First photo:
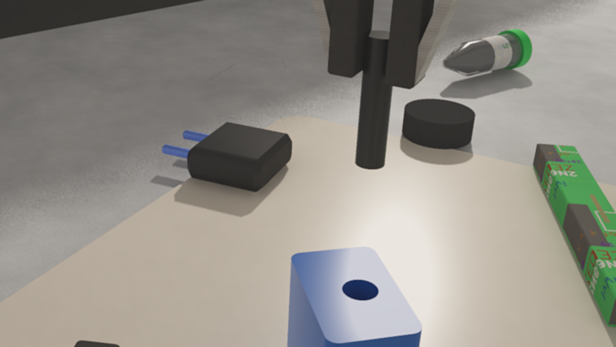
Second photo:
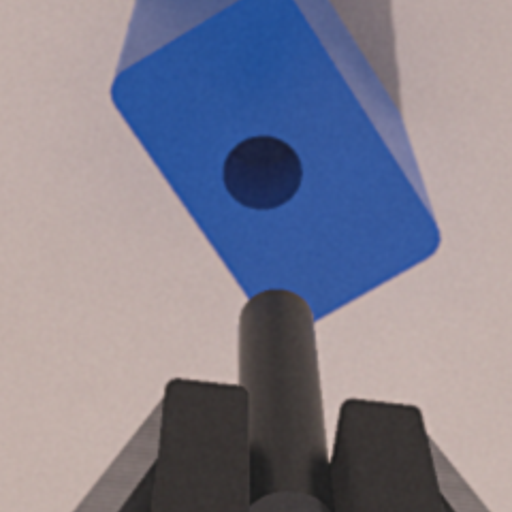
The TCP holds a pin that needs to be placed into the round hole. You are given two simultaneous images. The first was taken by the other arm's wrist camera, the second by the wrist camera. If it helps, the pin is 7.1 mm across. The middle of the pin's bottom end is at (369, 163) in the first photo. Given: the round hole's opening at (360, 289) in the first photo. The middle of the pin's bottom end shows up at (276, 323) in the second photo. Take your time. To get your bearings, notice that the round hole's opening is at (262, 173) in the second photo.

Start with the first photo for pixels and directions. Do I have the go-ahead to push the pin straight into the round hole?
Yes. It's lined up and straight, so guide it straight in.
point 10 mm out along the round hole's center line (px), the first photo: (363, 256)
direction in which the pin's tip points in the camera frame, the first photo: [-0.05, 0.90, 0.43]
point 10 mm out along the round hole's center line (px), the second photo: (263, 207)
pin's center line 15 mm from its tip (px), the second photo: (281, 411)
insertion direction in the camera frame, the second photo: [-0.02, -0.28, 0.96]
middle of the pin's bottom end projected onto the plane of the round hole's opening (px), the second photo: (268, 177)
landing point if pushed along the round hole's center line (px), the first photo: (358, 288)
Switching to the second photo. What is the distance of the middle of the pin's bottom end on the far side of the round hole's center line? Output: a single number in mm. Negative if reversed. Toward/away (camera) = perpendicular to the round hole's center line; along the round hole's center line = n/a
0.6
